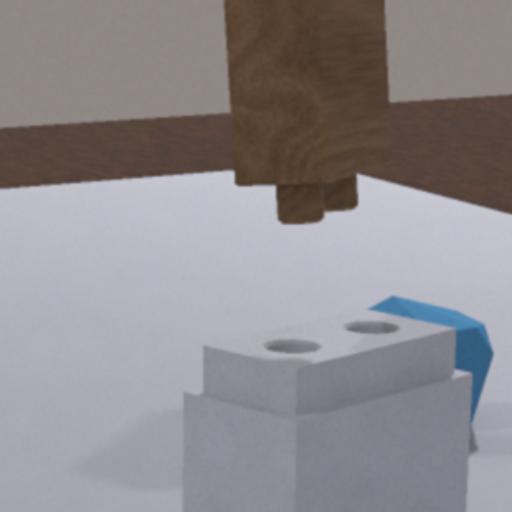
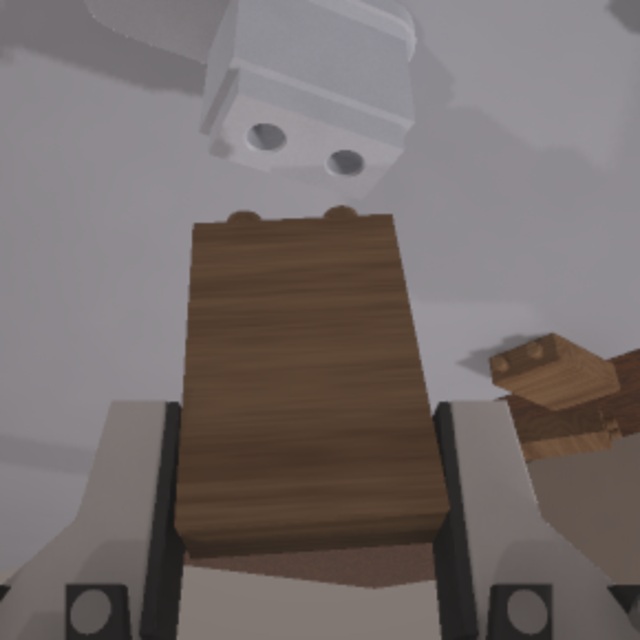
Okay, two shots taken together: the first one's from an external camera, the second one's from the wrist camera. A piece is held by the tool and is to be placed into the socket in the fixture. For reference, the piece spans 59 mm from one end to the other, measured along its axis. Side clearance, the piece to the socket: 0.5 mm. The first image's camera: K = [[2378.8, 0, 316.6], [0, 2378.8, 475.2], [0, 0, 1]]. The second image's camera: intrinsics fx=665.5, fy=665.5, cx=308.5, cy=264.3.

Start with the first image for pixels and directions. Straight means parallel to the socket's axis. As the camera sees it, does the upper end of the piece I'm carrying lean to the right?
No
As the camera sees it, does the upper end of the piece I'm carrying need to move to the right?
Yes
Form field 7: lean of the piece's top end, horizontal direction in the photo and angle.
Left, 4.6°
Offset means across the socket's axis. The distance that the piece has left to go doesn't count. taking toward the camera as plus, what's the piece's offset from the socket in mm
+2 mm
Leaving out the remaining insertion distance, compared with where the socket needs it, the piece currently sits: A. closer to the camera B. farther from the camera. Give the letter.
A
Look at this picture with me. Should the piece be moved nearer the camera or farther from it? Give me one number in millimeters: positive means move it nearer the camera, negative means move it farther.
-2 mm
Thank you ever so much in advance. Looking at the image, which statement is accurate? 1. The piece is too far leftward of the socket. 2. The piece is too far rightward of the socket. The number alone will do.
1
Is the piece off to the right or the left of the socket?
It's off to the left.
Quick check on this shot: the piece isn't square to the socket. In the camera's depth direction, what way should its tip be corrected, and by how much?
Away from the camera, 5.2°
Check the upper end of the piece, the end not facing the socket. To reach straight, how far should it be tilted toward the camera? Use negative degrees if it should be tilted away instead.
5.2°
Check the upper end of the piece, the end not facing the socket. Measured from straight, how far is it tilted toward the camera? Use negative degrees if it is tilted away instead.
-5.2°
